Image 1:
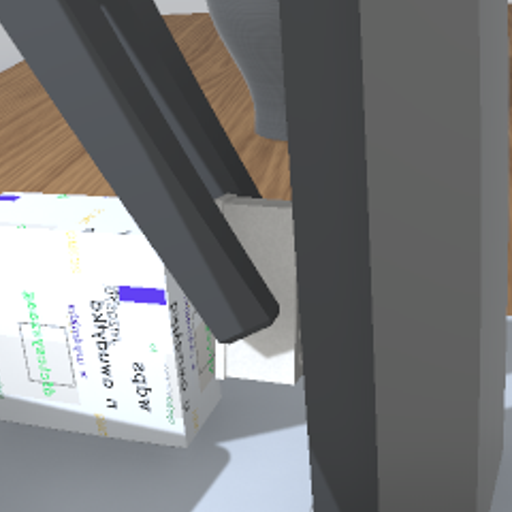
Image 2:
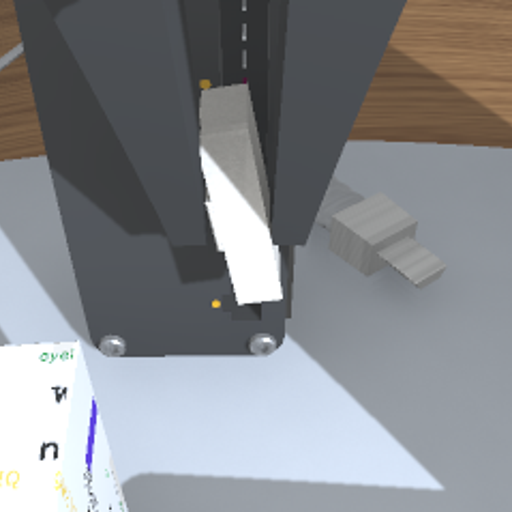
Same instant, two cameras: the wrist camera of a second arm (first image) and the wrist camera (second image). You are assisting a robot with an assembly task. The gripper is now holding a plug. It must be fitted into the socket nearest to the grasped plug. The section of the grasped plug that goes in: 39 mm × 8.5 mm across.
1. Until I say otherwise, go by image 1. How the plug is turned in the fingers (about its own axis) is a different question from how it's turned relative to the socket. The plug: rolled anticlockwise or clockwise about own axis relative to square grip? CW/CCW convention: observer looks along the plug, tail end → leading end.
Anticlockwise

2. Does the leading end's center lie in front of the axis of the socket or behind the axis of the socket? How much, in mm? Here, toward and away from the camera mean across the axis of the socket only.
Behind, 7.8 mm

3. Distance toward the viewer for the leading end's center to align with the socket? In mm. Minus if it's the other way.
7.8

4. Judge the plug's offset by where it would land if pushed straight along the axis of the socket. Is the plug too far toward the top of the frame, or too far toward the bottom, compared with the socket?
Too far toward the bottom

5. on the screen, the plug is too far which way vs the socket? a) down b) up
a

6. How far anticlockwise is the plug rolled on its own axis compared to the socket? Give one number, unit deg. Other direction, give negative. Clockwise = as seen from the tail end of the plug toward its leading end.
9.7

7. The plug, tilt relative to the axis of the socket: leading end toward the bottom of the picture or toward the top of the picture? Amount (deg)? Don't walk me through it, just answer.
Down, 1.2°

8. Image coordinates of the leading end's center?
[301, 294]

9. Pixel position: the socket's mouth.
[307, 214]

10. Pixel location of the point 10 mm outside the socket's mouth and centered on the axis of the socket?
[261, 211]

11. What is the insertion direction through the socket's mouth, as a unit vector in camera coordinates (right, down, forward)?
[0.96, 0.03, -0.27]

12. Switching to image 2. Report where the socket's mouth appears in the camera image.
[244, 83]

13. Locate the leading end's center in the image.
[243, 168]

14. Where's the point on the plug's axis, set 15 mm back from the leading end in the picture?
[242, 213]

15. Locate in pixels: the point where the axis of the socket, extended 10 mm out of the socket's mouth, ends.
[244, 109]

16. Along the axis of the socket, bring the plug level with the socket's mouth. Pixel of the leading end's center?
[243, 161]

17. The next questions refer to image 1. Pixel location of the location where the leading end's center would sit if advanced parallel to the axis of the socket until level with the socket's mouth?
[312, 294]
